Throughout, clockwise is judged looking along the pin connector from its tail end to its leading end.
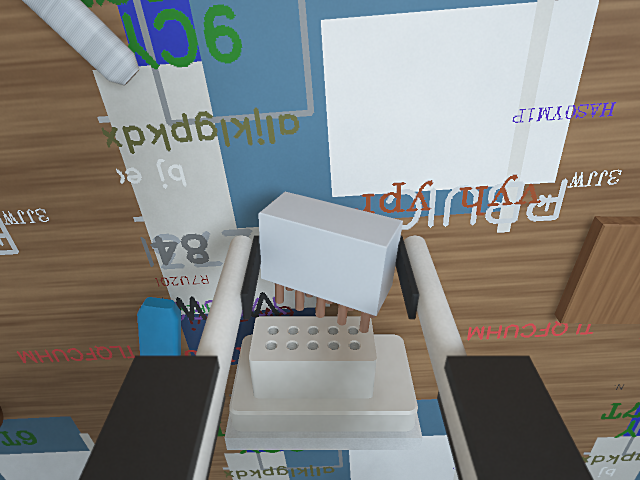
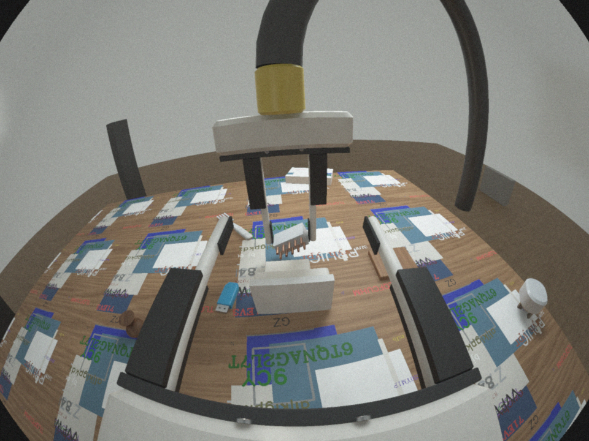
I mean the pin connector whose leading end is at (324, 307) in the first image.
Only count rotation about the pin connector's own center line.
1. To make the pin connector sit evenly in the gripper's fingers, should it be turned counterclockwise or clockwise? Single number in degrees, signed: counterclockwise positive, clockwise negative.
+24.4

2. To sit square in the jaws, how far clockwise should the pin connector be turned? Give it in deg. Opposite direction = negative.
-24.4
